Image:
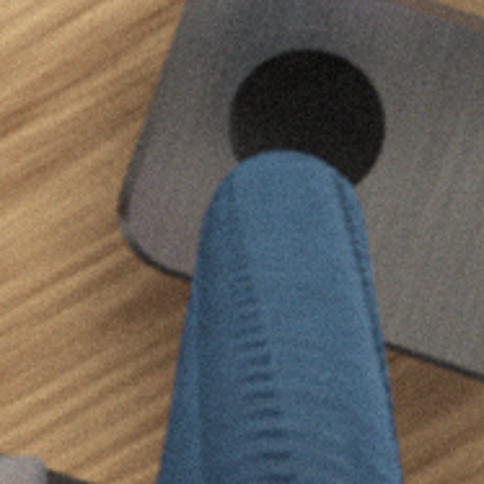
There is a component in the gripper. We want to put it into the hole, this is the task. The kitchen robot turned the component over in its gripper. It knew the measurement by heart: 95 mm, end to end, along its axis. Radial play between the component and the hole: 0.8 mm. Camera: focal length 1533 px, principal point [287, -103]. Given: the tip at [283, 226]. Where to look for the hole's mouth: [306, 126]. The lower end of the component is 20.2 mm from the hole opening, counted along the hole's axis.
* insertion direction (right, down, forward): [0.00, -0.10, 0.99]
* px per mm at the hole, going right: 9.0
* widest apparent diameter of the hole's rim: 158 px
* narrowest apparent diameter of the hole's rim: 154 px
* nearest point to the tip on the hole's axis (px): [309, 177]
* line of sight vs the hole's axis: 14.3°
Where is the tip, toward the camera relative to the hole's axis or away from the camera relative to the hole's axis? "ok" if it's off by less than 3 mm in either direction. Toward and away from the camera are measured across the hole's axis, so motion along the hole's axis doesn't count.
away
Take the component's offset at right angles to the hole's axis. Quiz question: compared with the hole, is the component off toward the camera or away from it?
Away from it
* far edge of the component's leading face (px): [284, 297]
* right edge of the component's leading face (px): [356, 224]
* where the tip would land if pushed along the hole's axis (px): [283, 169]
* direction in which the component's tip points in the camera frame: [0.00, -0.10, 0.99]
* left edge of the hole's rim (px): [227, 127]
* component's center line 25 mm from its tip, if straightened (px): [282, 322]
